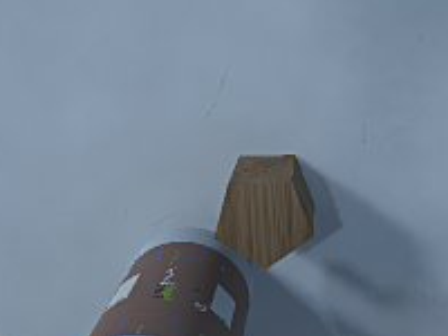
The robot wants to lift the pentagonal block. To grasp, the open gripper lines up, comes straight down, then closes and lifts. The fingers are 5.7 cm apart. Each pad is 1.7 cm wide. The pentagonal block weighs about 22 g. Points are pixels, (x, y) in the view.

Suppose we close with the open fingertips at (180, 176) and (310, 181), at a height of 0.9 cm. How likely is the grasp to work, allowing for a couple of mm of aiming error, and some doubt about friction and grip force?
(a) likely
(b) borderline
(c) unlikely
b
